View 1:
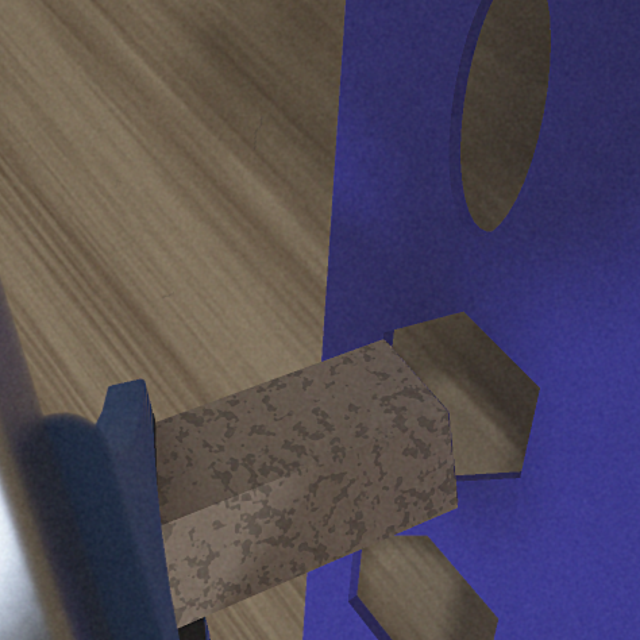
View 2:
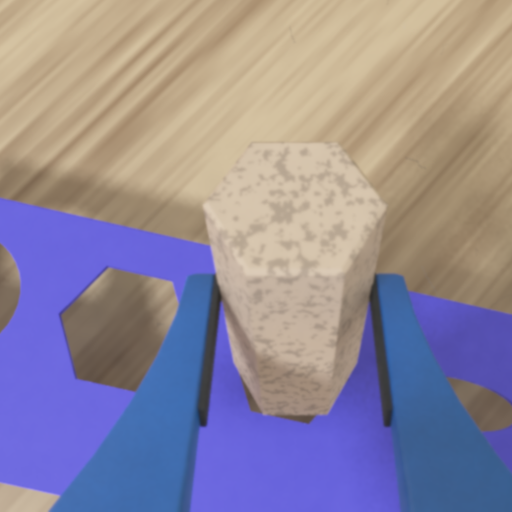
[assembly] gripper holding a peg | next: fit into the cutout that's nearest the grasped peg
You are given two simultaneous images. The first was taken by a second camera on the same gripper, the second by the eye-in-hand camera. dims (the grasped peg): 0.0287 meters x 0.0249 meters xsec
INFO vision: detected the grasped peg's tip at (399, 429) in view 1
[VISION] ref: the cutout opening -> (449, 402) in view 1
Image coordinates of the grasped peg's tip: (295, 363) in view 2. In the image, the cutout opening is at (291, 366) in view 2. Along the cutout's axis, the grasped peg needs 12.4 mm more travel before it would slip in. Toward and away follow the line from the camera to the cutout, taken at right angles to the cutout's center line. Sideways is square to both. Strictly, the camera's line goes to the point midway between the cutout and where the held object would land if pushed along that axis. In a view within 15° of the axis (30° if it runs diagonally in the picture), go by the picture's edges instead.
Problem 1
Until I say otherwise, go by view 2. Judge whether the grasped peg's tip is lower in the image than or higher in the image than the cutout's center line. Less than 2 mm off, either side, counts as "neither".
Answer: neither
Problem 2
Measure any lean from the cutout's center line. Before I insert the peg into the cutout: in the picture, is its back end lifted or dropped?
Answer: Lifted
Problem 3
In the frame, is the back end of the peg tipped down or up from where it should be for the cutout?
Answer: up
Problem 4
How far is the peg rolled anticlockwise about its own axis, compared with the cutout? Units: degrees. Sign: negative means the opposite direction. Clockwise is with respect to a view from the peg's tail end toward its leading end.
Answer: +12
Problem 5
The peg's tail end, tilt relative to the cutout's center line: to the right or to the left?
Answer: left
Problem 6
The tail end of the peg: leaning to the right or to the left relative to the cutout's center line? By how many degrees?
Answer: left, 4 degrees
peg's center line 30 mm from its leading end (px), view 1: (214, 503)
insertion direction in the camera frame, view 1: [0.78, -0.34, 0.52]
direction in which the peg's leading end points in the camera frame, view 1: [0.92, -0.33, 0.22]
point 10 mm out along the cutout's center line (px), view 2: (293, 363)
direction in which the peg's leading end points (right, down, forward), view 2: [0.00, 0.51, 0.86]
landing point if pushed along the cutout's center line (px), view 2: (291, 366)
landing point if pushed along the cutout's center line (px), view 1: (449, 401)
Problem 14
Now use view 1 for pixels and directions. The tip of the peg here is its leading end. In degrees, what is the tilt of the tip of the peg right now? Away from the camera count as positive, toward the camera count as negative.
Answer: -17°
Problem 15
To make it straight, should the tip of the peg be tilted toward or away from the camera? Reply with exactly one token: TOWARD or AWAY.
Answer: AWAY
